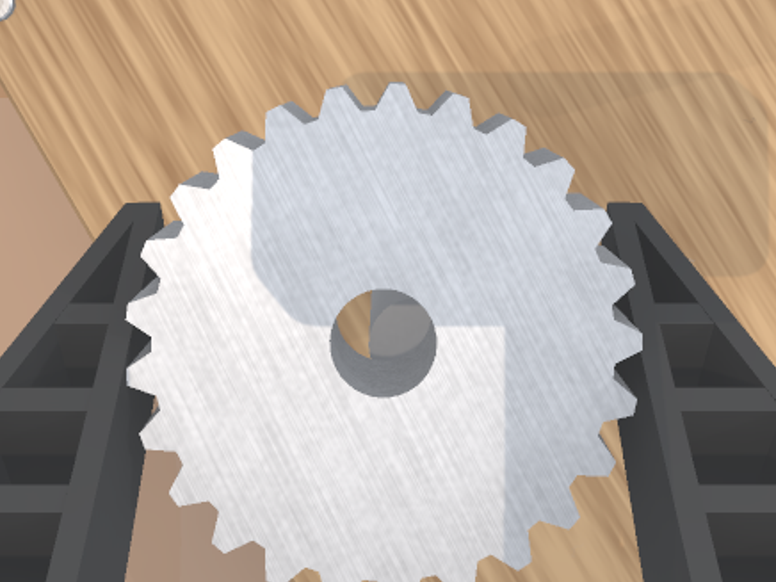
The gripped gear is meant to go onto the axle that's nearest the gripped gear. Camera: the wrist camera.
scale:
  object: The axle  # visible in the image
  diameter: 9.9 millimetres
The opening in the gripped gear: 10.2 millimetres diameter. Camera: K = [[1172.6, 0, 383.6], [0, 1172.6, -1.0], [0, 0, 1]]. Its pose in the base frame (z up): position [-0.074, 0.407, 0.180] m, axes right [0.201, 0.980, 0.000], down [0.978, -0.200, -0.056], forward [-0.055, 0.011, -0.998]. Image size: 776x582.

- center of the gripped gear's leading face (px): x=383, y=312
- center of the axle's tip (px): x=414, y=344
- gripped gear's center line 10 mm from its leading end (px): x=383, y=333
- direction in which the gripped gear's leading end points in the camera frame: [0.00, 0.06, 1.00]
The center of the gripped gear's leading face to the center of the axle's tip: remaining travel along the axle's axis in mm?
Unclear when looking along the axis: roughly 0 to 14 mm. A side view would settle it.
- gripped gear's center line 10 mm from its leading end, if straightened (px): x=383, y=333
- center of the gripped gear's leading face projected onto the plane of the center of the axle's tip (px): x=383, y=306
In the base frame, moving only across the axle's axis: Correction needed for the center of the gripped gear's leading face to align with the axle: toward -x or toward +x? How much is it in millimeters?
5 mm +x
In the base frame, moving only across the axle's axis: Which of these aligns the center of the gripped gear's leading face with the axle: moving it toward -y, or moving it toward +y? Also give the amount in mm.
2 mm +y
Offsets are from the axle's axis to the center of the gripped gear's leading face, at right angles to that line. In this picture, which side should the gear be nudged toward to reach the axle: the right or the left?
It should be nudged toward the right.
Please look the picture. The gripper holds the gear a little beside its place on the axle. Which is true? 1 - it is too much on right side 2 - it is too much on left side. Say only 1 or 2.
2
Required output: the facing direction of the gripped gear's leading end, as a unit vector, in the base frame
[0.00, 0.00, -1.00]
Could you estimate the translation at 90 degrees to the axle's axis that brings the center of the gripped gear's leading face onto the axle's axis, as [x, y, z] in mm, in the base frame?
[4.7, 2.4, 0.0]
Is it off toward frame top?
Yes
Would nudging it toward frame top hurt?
Yes
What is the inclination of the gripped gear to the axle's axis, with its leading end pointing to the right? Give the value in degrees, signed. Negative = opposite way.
0
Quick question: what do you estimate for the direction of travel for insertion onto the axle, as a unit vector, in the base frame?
[0.00, 0.00, -1.00]
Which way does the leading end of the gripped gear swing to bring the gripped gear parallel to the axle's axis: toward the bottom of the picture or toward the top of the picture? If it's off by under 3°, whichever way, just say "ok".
ok
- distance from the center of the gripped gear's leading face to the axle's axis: 5 mm
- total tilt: 0°
